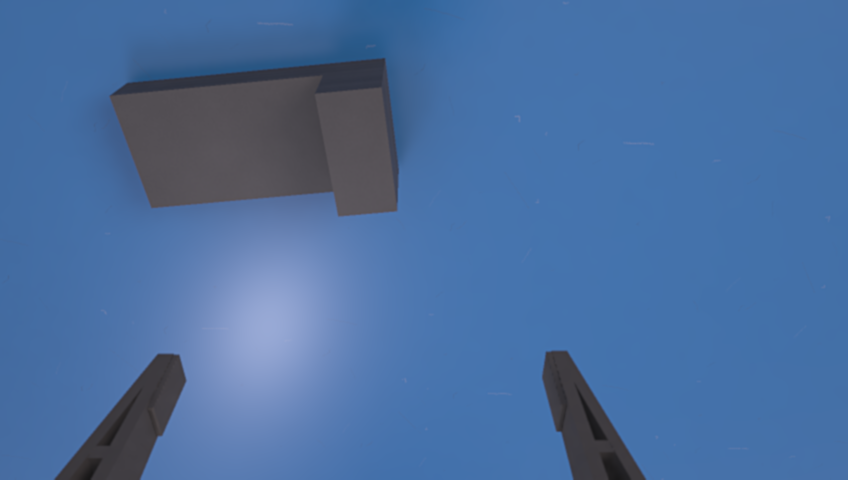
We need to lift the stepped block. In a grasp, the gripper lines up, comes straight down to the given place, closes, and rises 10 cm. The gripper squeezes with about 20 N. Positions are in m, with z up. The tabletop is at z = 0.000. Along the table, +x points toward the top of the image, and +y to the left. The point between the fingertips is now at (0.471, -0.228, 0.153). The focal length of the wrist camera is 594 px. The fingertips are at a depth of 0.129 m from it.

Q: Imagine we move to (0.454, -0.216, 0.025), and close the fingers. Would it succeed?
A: Yes

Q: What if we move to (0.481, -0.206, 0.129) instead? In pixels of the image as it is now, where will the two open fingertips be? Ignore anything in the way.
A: (115, 264) and (439, 263)

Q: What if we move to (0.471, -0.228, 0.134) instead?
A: (209, 309) and (528, 307)

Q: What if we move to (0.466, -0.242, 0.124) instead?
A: (276, 299) and (571, 298)

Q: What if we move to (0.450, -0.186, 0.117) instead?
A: (91, 333) and (365, 331)

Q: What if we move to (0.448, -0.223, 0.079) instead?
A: (254, 262) and (481, 261)

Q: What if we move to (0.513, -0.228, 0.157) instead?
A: (125, 206) and (572, 205)

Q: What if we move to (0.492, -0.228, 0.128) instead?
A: (199, 224) and (532, 223)
